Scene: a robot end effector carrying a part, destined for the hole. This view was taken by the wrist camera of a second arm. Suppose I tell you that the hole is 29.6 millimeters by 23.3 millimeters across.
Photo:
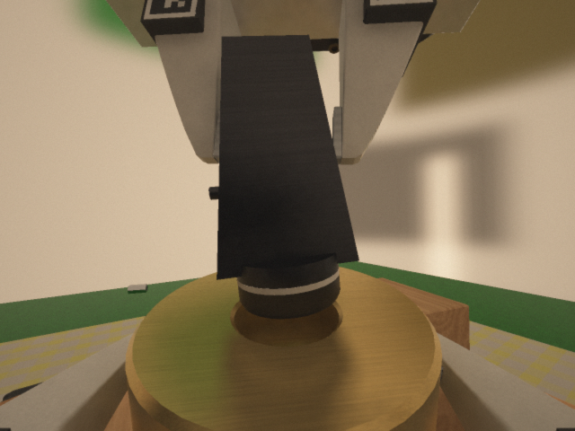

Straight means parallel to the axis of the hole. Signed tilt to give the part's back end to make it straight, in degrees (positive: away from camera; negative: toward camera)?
-3°

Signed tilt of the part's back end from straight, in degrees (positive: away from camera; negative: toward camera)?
+3°

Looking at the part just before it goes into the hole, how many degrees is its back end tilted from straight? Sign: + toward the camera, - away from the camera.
-3°

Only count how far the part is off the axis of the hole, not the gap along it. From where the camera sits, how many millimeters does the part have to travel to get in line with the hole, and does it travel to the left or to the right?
1.1 mm, to the left

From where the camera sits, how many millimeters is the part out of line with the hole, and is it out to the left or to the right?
1.1 mm, to the right

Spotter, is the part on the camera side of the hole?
No

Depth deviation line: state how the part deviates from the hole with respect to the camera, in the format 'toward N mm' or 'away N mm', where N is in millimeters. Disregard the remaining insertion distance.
away 2.0 mm

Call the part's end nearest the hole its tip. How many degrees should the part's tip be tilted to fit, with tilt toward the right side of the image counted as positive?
-5°

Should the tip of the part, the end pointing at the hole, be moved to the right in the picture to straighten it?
No

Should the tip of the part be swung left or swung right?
It should be swung left.
